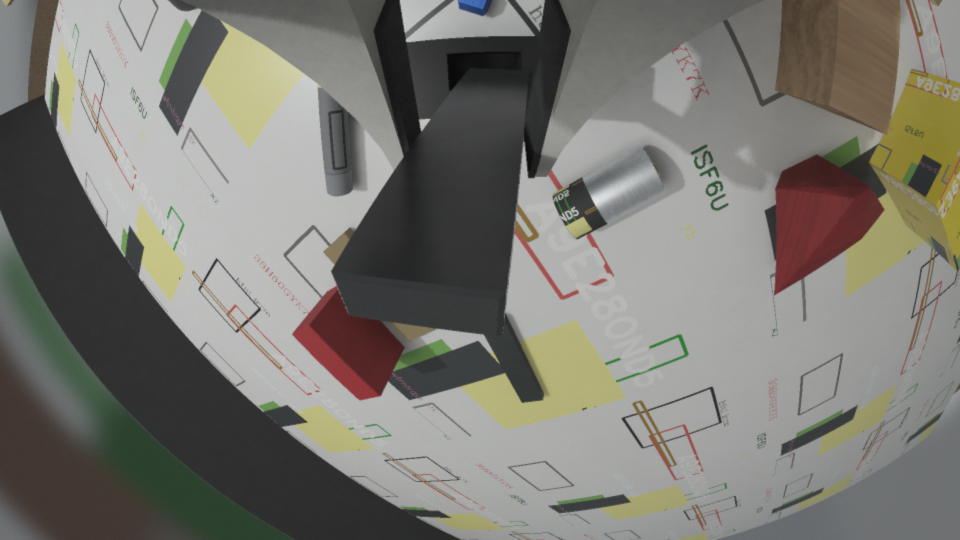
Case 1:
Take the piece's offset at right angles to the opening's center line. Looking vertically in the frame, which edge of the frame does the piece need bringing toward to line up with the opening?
The top edge
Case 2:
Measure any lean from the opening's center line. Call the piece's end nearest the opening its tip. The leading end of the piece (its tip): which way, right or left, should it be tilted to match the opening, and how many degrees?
Left, 6°
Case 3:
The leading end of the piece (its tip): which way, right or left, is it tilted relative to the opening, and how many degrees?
Right, 6°
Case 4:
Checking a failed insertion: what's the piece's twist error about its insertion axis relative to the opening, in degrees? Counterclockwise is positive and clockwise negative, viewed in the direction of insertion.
-3°
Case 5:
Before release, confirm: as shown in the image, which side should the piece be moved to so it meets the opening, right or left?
Left
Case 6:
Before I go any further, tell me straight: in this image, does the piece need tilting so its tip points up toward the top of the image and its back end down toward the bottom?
No
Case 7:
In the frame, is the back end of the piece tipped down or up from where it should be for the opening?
down
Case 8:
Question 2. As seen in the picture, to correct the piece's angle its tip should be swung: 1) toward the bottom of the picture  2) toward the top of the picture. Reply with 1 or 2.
1
